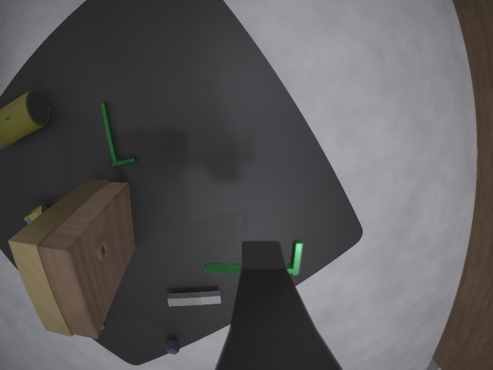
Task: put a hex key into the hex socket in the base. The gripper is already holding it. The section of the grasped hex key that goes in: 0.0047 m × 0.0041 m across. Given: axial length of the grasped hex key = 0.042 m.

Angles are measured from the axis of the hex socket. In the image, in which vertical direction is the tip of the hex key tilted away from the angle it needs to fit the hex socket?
Up
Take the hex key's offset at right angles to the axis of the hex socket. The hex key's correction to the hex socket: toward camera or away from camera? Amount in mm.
Away from camera, 4.1 mm.
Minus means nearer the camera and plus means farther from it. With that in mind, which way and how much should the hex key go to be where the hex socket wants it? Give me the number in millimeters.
+4.1 mm
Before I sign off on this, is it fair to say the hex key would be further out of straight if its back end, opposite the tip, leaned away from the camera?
No
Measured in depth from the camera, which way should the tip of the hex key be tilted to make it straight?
Toward the camera
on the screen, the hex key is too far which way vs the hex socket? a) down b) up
a
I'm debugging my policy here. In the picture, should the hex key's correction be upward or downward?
Upward
